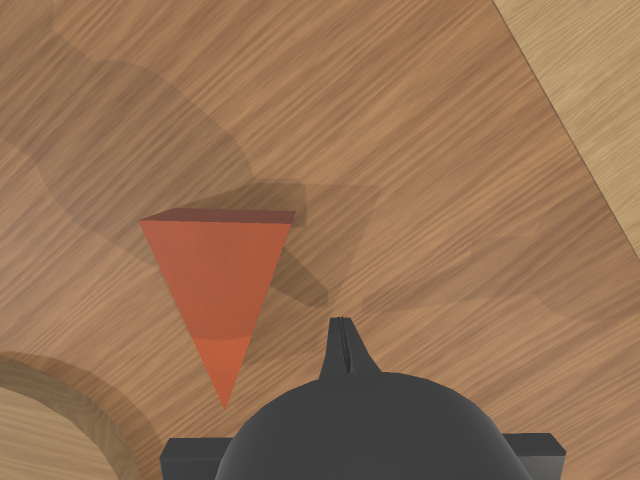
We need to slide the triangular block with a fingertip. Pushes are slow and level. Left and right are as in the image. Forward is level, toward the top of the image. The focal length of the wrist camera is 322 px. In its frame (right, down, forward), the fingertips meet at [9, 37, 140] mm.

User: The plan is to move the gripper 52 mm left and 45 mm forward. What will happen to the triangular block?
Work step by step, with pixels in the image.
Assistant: The push goes from [340, 325] to [211, 223].
In the image, it goes mostly left.
The center of mass is at [228, 277].
The push's line passes above the center of mass.
Pushing left, above the center of mass, turns it counterclockwise.
Answer: It slides, and turns counterclockwise by about 40° (seen from above).
